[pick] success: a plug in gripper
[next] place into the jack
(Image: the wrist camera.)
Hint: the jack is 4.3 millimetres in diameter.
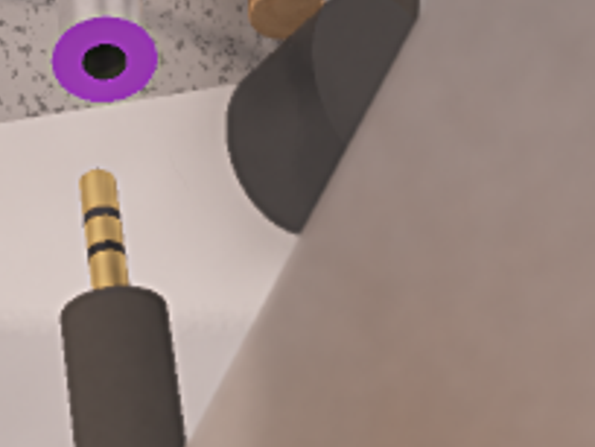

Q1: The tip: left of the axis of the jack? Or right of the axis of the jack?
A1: left
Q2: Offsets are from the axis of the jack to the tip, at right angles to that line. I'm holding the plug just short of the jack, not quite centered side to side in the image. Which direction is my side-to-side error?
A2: Leftward.
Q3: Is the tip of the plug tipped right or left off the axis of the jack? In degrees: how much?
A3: left, 1°
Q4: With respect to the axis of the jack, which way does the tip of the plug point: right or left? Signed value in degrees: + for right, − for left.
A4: -1
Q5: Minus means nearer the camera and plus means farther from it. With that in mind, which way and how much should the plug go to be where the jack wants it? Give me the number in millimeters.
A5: -2 mm
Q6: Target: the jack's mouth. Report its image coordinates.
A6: (104, 62)
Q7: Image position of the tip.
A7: (96, 177)
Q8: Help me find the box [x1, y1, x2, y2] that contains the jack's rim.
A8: [82, 43, 127, 79]
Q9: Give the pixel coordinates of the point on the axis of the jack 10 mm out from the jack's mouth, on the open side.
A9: (114, 155)
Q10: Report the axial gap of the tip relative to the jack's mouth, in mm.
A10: 11 mm
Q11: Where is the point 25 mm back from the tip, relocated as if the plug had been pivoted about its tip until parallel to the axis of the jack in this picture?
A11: (121, 430)
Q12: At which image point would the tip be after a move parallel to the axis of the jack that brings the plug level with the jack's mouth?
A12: (87, 79)
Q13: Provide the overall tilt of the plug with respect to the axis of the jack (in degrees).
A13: 1°
